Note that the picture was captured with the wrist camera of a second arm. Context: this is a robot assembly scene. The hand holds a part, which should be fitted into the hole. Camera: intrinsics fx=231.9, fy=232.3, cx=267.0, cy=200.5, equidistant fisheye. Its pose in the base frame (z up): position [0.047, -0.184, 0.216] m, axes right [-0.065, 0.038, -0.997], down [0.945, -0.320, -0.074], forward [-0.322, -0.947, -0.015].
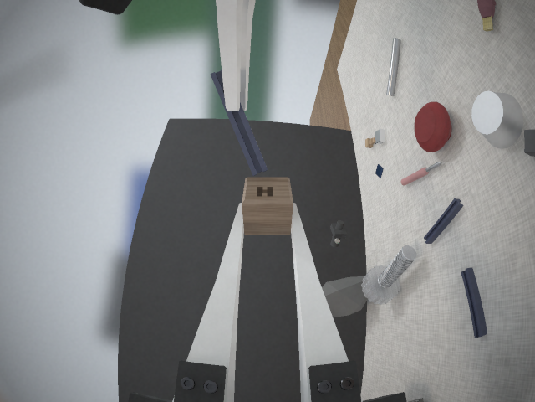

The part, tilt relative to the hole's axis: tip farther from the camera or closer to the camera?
Closer
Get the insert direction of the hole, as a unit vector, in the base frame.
[0.54, -0.84, -0.07]
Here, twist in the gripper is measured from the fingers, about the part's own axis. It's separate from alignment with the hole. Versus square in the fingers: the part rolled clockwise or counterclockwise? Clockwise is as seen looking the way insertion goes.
Counterclockwise
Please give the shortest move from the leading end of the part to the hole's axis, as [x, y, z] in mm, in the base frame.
[4.7, 3.3, -2.7]
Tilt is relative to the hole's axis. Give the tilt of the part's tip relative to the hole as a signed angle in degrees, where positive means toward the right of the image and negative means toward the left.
+21°
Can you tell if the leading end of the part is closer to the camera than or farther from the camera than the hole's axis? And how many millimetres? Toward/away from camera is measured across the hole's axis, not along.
Farther, 5.8 mm
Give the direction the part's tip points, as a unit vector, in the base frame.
[0.69, -0.58, -0.43]
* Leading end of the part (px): (260, 171)
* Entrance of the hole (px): (264, 191)
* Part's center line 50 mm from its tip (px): (224, 86)
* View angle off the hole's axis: 54°
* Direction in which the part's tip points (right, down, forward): [0.37, 0.87, 0.33]
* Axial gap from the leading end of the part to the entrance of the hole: 9.2 mm
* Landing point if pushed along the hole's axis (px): (260, 185)
